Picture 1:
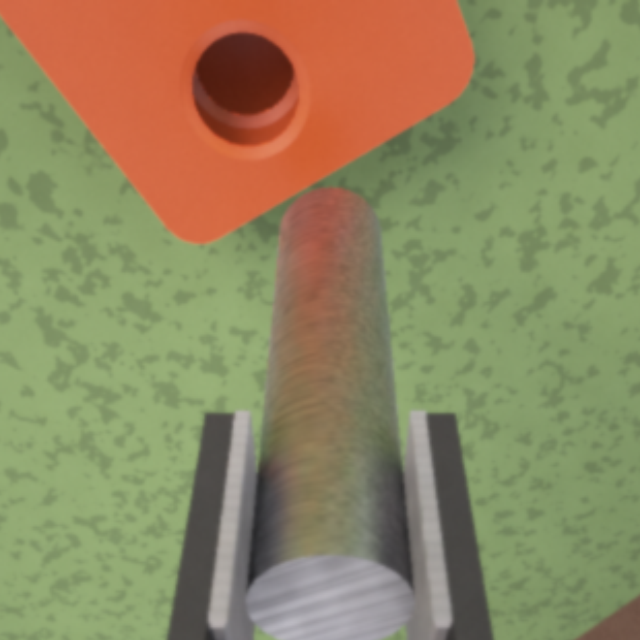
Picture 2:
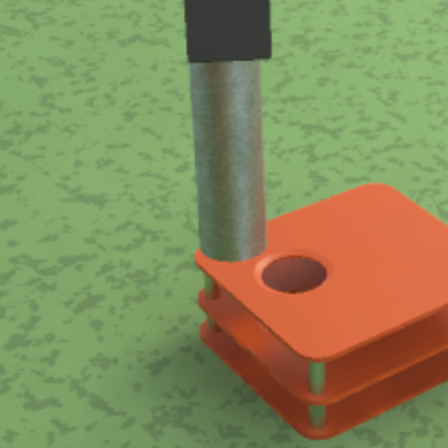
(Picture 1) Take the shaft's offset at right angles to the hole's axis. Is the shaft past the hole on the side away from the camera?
Yes
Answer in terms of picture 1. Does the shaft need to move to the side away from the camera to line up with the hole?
No
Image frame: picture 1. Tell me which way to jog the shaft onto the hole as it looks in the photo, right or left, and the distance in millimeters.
Left, 12.0 millimeters
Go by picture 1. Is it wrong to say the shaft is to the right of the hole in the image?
No
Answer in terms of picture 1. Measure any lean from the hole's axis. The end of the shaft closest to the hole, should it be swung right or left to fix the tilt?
It should be swung left.
